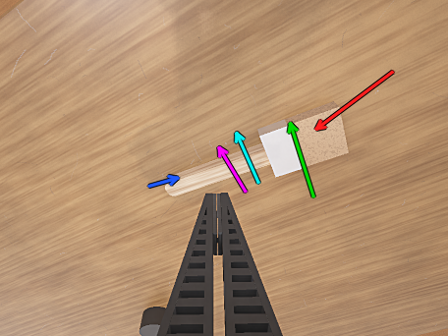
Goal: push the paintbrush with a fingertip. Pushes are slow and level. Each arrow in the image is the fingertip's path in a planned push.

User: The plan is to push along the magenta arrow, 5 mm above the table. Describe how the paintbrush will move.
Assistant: It slides, and turns clockwise by about 25° (seen from above).
